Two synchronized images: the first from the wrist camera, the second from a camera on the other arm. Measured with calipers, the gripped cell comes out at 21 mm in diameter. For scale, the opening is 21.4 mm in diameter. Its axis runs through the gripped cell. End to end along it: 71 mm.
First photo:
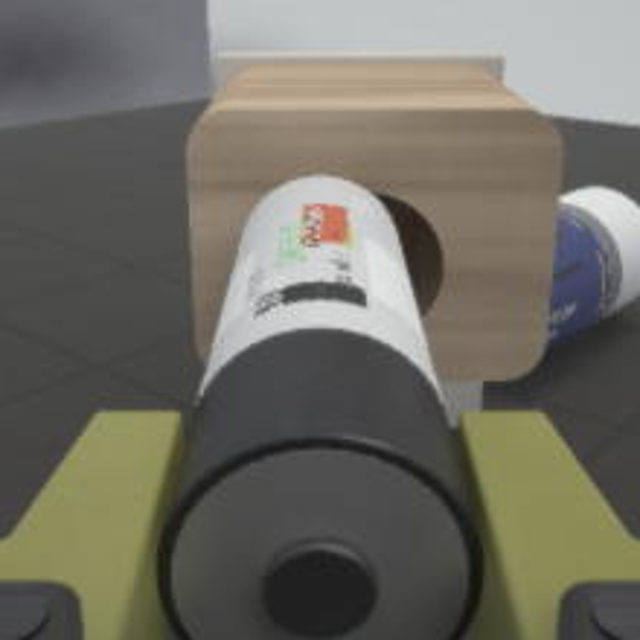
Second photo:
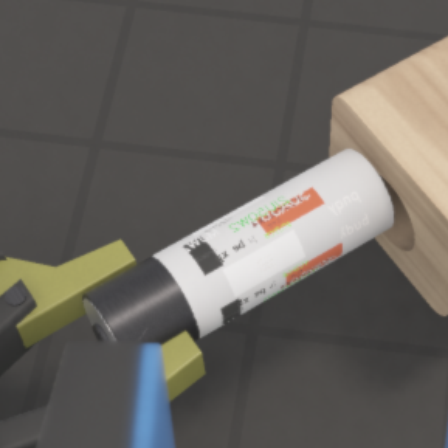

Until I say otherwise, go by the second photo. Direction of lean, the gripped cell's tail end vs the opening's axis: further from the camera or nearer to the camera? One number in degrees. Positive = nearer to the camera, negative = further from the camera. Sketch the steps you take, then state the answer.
Leading end at (368, 188)
50 mm back along its center line: (184, 292)
If it were straight, that would be at (184, 292)
The difference has a component of 0.0 px nearer to the camera
At about 0.98 px/mm, that's 0.0 / 0.98 = 0.0 mm
Its tail end leans asin(0.0 / 50) = 0° that way
Answer: 0
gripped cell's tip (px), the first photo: (319, 253)
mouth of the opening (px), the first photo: (364, 269)
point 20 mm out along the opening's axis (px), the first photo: (372, 324)
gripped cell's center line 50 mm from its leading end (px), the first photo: (319, 432)
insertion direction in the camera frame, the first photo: [0.00, -0.36, 0.93]
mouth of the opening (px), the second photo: (387, 210)
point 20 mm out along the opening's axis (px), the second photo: (316, 251)
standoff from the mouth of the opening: 1.2 mm
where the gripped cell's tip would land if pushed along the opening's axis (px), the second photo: (372, 186)
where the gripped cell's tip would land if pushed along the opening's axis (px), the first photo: (319, 250)
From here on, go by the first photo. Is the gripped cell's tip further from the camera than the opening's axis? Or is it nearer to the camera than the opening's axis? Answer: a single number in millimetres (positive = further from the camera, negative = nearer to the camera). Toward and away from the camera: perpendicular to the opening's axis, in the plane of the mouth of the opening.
-3.2
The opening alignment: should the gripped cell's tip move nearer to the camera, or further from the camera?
further
